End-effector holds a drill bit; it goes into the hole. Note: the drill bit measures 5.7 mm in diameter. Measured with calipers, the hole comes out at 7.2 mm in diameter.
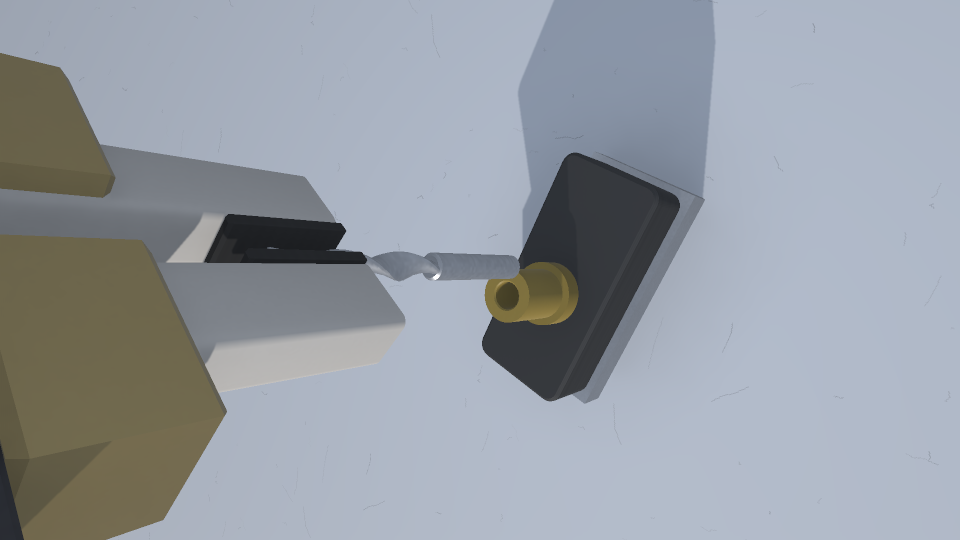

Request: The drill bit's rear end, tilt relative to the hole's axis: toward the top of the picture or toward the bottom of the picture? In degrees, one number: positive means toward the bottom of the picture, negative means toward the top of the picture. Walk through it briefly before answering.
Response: Leading end at (511, 267)
30 mm back along its center line: (428, 266)
If it were straight, that would be at (428, 265)
The difference has a component of 0.8 px toward the bottom of the picture
At about 4.98 px/mm, that's 0.8 / 4.98 = 0.2 mm
Its rear end leans asin(0.2 / 30) = 0° that way
Answer: 0
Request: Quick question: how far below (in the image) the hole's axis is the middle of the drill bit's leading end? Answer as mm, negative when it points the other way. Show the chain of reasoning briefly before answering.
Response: Leading end at (511, 267), hole at (506, 295)
Gap along the axis ≈ 6.4 mm
Pushed straight in, it lands at (525, 267)
Its miss has a component of 27.9 px toward the top of the picture
Scale that way ≈ 3.89 px/mm
Offset = 27.9 / 3.89 = 7.2 mm
Answer: -7.2
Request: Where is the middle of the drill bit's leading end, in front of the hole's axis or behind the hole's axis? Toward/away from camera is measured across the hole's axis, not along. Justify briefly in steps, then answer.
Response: Leading end at (511, 267), hole at (506, 295)
Gap along the axis ≈ 6.4 mm
Pushed straight in, it lands at (525, 267)
Its miss has a component of 19.6 px toward the viewer
Scale that way ≈ 3.26 px/mm
Offset = 19.6 / 3.26 = 6.0 mm
Answer: In front
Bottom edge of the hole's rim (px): (506, 309)
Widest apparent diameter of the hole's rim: 28 px
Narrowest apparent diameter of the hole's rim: 23 px
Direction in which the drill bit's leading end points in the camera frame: [0.59, 0.00, 0.80]
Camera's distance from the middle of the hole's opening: 14.4 cm
